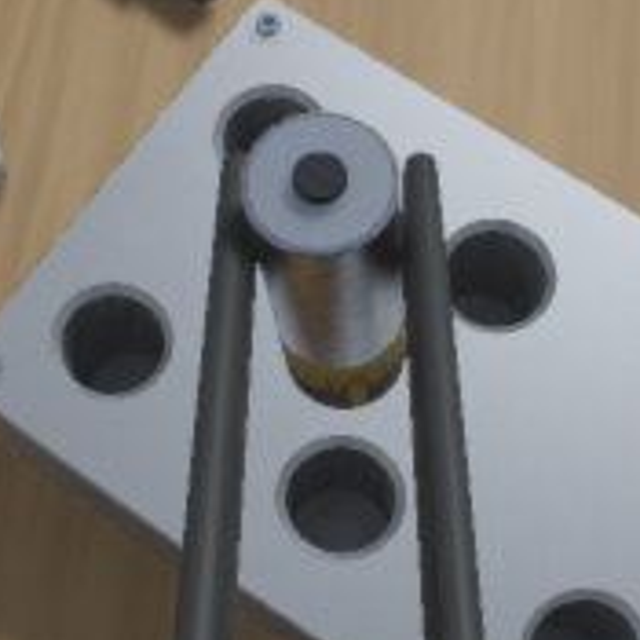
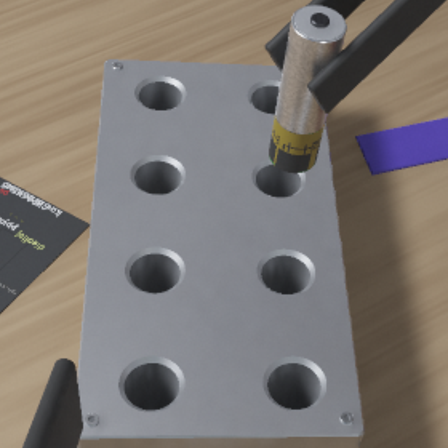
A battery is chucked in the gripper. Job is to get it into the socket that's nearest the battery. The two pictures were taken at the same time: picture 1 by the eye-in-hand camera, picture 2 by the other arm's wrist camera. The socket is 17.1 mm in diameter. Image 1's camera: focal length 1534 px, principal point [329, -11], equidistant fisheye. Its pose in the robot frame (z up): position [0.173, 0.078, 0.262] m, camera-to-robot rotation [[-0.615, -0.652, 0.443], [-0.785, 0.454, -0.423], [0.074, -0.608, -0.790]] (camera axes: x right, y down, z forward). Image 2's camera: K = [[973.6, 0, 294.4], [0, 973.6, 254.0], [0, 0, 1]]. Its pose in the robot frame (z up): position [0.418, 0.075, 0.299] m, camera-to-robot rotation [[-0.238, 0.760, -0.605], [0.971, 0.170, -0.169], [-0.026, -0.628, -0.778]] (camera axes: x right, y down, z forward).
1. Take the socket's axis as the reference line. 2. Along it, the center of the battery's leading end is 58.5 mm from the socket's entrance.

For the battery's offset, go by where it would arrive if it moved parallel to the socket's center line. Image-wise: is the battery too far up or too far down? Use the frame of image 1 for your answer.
Too far up
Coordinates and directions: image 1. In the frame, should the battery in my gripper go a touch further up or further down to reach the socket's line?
down
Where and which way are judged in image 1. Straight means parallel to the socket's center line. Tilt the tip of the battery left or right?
Left
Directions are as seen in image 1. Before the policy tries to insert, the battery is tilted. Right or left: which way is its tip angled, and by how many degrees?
Right, 3 degrees
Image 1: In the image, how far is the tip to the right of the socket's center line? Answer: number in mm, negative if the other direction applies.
0.2
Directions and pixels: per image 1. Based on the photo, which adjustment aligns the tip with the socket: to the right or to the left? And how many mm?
0.2 mm left
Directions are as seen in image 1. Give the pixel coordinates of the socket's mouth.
[340, 497]
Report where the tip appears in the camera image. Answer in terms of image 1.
[345, 352]
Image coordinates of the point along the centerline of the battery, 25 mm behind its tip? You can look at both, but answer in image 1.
[334, 279]
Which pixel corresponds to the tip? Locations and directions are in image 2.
[292, 155]
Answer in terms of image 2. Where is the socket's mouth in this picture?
[286, 271]
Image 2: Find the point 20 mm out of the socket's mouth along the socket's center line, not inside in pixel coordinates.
[292, 234]
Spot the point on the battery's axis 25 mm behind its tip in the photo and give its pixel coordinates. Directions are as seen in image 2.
[305, 94]
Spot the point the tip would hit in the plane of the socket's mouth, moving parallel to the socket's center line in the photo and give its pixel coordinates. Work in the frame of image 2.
[274, 277]
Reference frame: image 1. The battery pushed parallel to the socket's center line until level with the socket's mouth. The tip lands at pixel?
[341, 467]
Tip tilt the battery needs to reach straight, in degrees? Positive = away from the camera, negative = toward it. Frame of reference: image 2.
-2°
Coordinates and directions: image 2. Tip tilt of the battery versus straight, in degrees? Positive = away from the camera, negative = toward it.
+2°
